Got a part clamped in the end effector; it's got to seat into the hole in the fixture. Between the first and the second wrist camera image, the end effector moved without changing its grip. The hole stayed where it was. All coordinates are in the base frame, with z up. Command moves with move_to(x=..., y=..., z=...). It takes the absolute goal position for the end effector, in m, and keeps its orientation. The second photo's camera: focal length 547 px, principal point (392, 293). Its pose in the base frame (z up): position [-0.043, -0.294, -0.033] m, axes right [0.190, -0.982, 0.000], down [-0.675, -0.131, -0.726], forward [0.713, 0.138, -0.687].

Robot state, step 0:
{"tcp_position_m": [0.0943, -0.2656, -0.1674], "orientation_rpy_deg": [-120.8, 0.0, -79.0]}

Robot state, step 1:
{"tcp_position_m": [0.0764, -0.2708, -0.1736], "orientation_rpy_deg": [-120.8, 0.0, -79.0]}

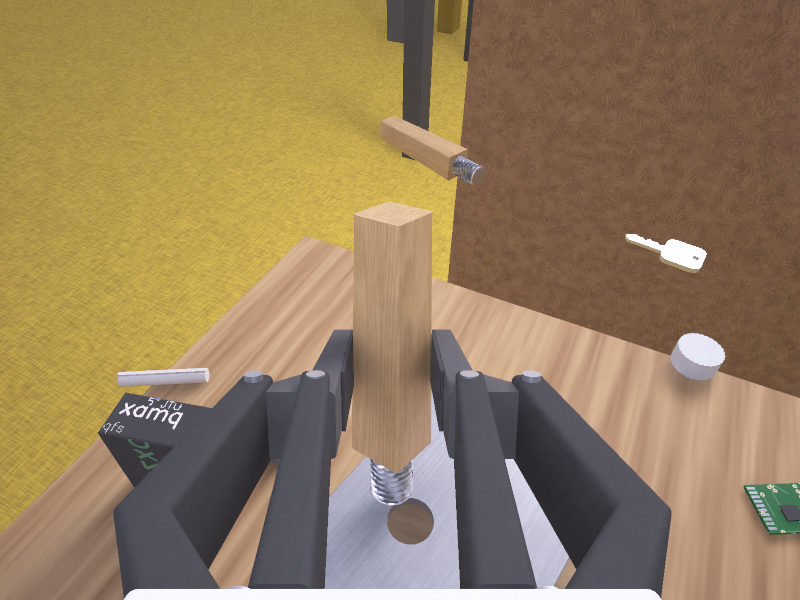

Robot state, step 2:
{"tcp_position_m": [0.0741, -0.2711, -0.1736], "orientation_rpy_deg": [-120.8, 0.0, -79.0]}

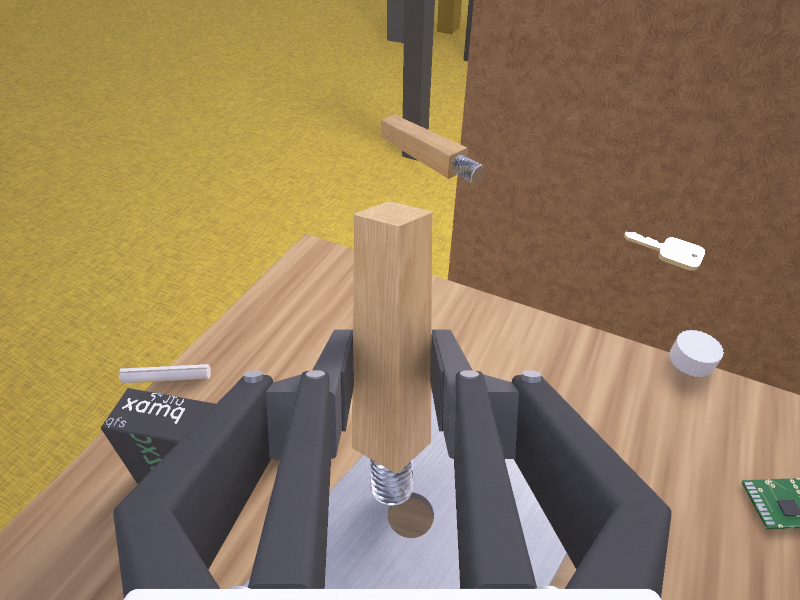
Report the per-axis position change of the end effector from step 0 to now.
[-0.0202, -0.0055, -0.0062]
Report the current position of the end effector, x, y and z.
[0.0741, -0.2711, -0.1736]
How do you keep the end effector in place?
move_to(x=0.0741, y=-0.2711, z=-0.1736)
